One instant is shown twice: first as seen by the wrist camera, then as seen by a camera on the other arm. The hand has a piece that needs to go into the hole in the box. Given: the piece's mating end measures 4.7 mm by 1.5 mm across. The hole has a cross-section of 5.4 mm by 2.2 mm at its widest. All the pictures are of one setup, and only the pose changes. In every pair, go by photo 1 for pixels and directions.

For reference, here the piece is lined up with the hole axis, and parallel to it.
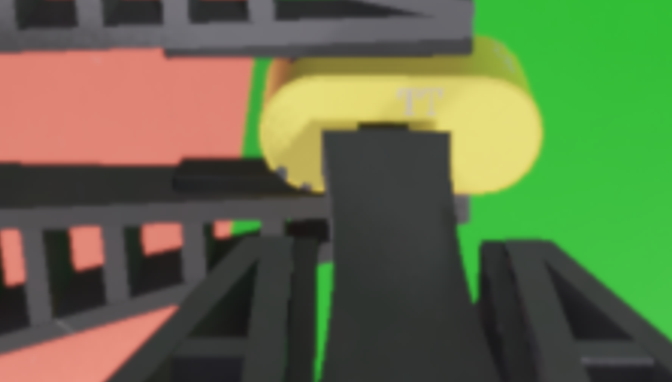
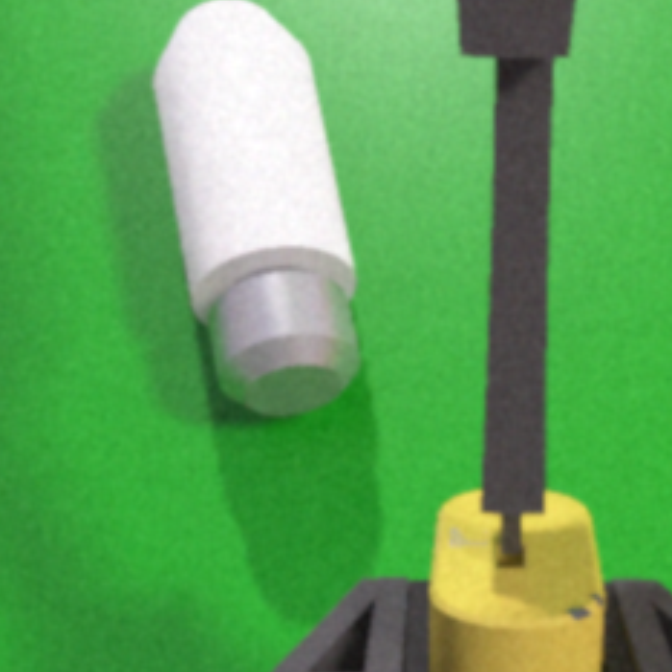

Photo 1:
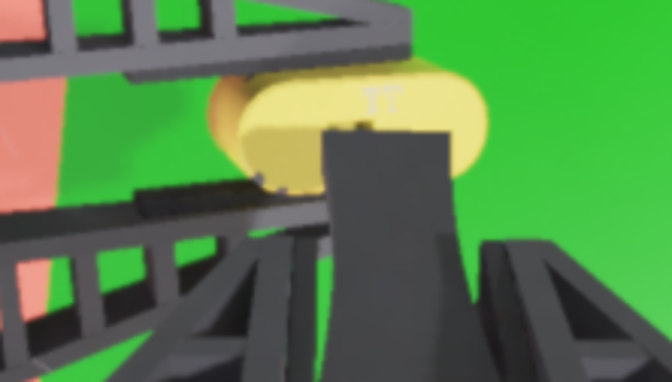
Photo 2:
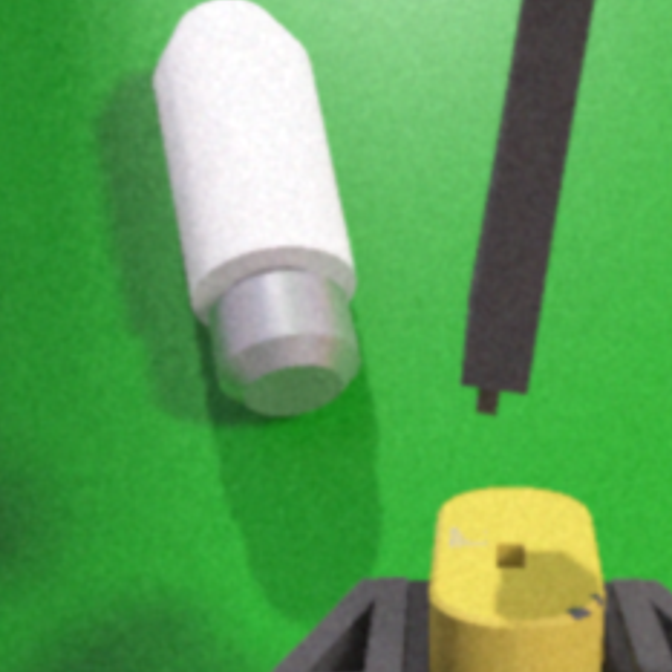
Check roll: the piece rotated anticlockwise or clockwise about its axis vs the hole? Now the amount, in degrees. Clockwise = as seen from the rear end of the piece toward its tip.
0°
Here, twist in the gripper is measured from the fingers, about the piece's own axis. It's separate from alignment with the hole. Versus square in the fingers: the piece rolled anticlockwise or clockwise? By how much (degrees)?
0°
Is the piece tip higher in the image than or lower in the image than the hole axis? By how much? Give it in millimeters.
higher, 2.0 mm
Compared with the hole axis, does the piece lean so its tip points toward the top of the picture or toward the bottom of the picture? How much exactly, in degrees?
up, 8°
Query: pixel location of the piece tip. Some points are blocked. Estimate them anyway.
(385, 135)
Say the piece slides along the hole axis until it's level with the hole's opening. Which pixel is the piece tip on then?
(349, 113)

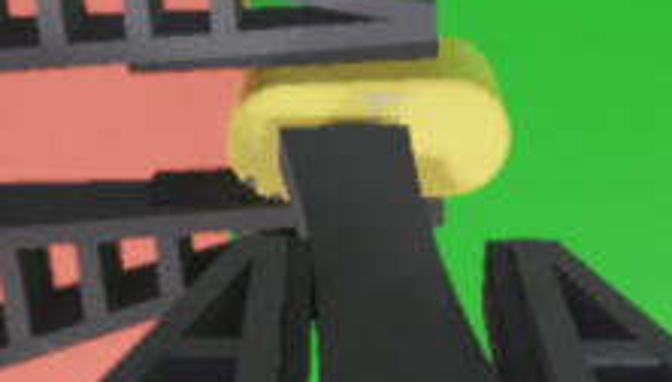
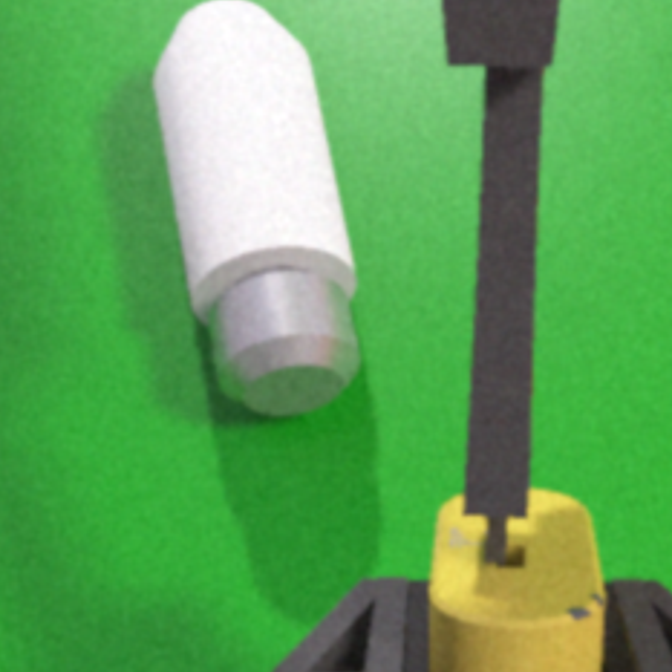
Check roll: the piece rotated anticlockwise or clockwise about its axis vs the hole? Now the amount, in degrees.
clockwise, 2°
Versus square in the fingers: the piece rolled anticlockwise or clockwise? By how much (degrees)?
0°
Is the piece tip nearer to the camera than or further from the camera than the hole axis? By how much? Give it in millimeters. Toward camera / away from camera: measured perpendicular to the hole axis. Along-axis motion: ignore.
nearer, 1.1 mm
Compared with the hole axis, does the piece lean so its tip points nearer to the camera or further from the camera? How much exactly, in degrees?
nearer, 1°
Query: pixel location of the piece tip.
(339, 130)
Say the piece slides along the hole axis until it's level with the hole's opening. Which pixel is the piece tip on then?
(339, 129)

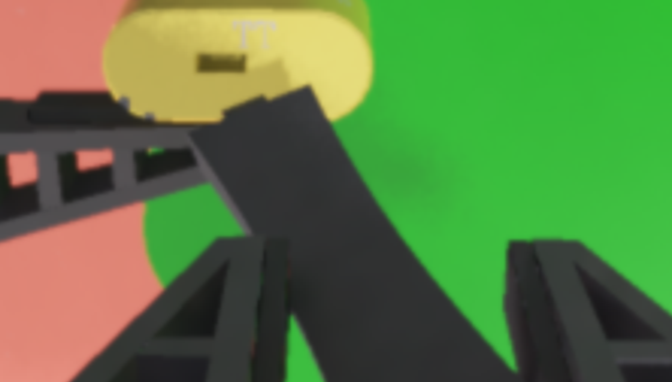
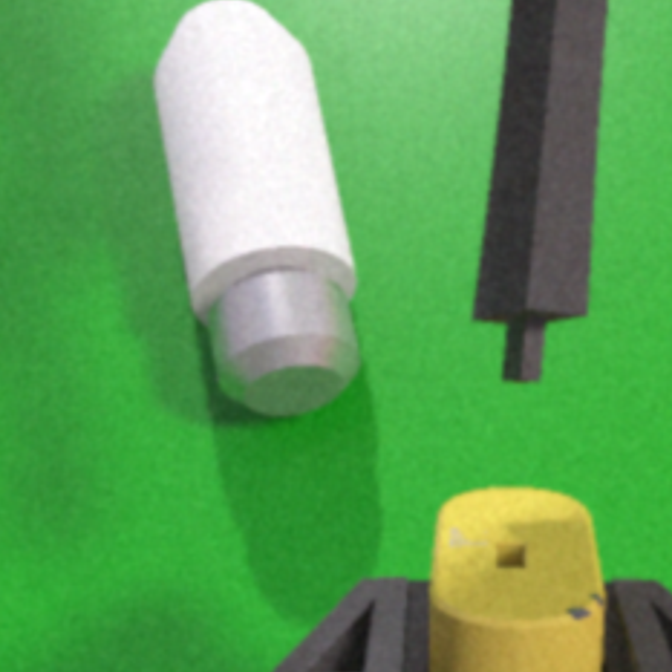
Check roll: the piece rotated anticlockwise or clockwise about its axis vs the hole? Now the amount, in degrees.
anticlockwise, 18°
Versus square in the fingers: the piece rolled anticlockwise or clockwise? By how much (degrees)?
anticlockwise, 17°
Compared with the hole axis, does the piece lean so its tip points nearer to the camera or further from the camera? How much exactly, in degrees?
nearer, 1°
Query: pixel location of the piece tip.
(243, 108)
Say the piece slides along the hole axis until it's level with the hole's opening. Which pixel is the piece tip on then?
(250, 68)
